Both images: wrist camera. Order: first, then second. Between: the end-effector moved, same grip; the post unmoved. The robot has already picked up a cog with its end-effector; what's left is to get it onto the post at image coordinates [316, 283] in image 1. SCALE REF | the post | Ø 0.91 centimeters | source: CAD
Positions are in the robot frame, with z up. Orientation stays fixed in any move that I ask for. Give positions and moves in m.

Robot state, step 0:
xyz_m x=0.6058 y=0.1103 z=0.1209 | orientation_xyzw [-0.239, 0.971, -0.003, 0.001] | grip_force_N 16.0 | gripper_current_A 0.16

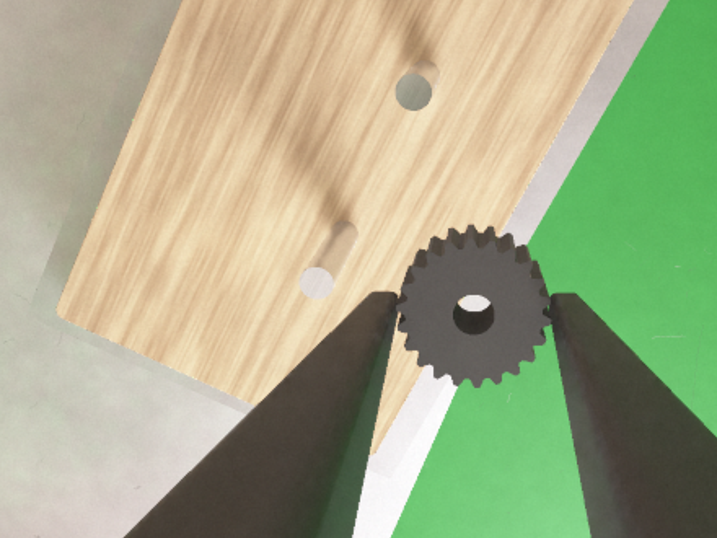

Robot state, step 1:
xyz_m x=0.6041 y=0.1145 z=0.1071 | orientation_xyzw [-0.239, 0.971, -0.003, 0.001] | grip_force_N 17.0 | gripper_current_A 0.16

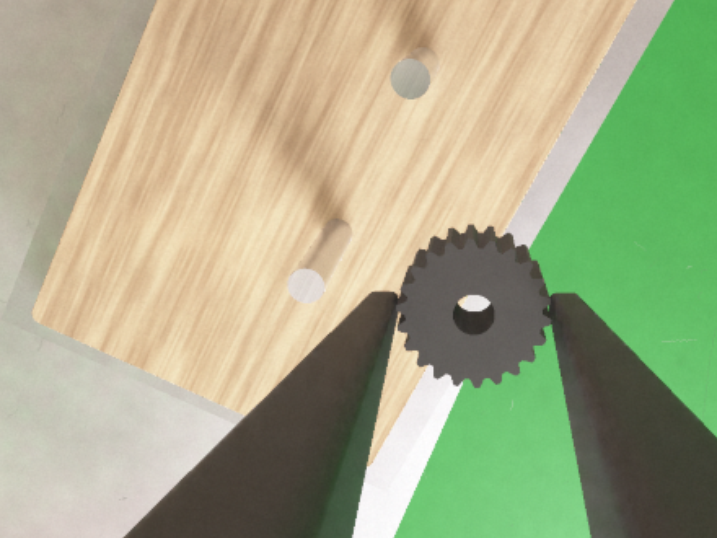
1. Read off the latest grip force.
17.0 N

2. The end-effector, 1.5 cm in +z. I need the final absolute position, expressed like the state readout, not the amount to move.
x=0.6041 y=0.1145 z=0.1221
